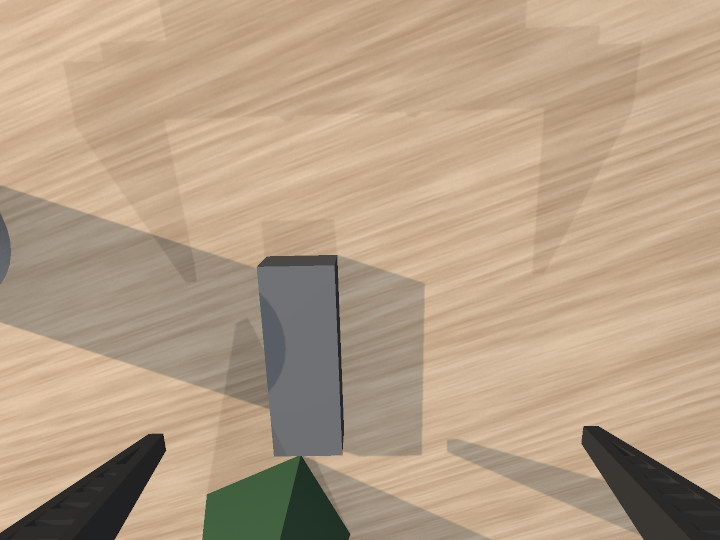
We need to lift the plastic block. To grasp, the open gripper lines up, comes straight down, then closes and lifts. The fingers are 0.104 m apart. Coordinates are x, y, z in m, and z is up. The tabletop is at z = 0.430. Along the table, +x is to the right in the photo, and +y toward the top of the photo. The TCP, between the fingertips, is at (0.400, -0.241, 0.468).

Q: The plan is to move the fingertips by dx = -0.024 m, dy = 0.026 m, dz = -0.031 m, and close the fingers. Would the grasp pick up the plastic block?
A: Yes

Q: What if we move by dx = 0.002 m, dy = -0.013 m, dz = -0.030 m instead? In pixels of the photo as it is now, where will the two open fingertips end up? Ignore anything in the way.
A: (218, 415) and (537, 409)

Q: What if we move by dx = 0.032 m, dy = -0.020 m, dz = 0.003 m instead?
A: (292, 515) and (704, 509)
